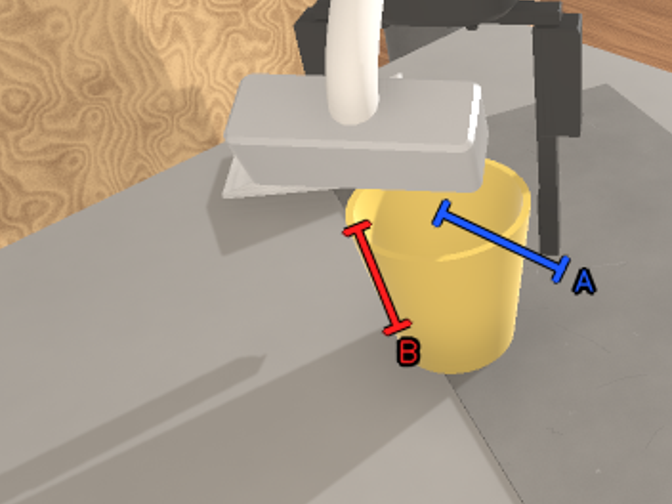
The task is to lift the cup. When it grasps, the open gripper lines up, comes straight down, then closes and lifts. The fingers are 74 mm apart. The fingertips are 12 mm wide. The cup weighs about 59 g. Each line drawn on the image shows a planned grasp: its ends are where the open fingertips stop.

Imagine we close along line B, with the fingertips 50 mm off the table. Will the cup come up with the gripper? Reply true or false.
false
